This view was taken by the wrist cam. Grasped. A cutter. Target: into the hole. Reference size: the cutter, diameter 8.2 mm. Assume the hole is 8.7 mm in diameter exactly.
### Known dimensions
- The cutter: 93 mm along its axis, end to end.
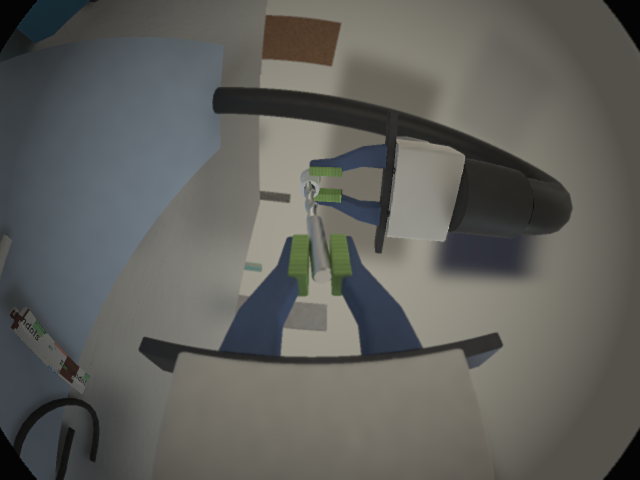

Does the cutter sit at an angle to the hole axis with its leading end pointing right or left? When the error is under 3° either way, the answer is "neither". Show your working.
Leading end at (309, 186)
50 mm back along its center line: (314, 220)
If it were straight, that would be at (305, 218)
The difference has a component of 8.5 px right
At about 1.92 px/mm, that's 8.5 / 1.92 = 4.4 mm
Its back end leans asin(4.4 / 50) = 5° that way, so its leading end points left
=> left

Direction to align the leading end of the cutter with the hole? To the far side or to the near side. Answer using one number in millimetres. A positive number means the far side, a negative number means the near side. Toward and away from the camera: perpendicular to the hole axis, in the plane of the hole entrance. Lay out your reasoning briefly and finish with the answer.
Leading end at (309, 186), hole at (309, 189)
Gap along the axis ≈ 2.8 mm
Pushed straight in, it lands at (309, 185)
Its miss has a component of 4.5 px to the near side
Scale that way ≈ 1.28 px/mm
Offset = 4.5 / 1.28 = 3.5 mm
=> 3.5

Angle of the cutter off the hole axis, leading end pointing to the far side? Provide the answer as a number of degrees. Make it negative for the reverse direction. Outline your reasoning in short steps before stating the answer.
If it were straight, the cutter would be seen about 20° from end-on
It's seen about 21° from end-on
Its back end leans 21 - 20 = 1° to the far side, so its leading end points to the near side
=> -1

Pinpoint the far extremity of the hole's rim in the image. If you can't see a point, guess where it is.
(309, 195)

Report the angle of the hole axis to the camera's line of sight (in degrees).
21°

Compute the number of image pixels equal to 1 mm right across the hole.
1.4

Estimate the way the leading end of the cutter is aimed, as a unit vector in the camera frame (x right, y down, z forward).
[-0.09, -0.56, 0.82]
